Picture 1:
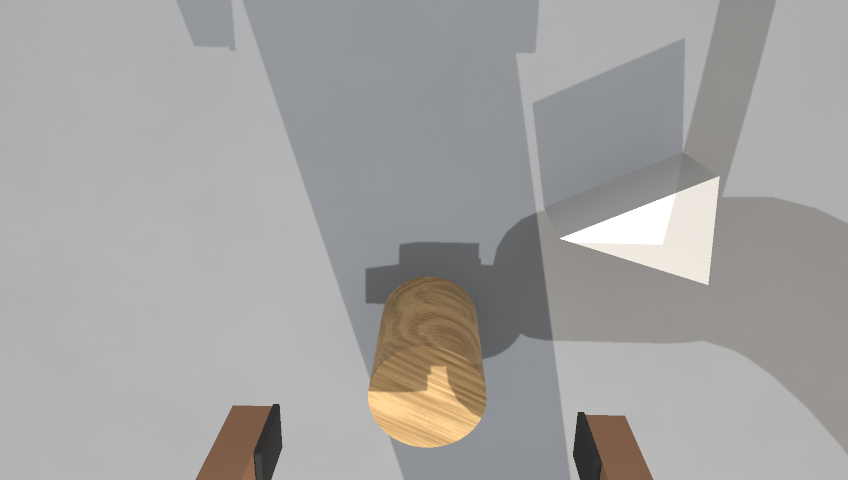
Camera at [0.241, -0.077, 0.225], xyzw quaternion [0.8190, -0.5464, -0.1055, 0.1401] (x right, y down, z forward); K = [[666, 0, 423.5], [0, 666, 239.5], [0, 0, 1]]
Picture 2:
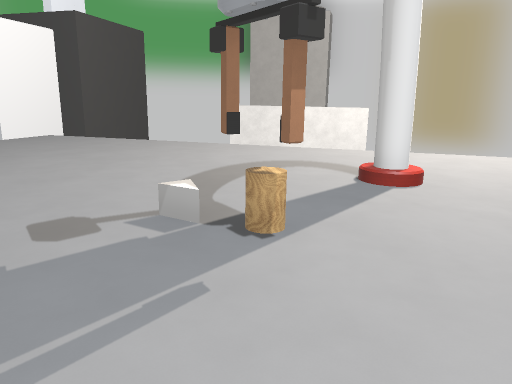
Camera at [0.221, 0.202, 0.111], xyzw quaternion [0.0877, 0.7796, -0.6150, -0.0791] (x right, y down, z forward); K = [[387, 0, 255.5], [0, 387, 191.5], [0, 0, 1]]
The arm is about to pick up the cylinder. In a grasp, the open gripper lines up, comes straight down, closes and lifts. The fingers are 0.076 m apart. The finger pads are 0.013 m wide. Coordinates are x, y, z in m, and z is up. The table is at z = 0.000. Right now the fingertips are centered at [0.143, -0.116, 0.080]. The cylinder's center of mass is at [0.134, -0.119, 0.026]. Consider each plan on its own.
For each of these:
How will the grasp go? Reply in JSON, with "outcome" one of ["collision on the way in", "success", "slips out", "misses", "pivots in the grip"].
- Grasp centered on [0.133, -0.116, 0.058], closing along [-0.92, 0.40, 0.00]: {"outcome": "misses"}
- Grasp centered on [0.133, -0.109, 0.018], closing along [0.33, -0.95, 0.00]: {"outcome": "success"}
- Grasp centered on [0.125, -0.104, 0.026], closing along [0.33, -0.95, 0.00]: {"outcome": "success"}
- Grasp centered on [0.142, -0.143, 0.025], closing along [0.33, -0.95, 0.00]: {"outcome": "collision on the way in"}
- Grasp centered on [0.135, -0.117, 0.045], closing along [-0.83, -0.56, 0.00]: {"outcome": "success"}
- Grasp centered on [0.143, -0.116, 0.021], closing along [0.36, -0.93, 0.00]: {"outcome": "success"}
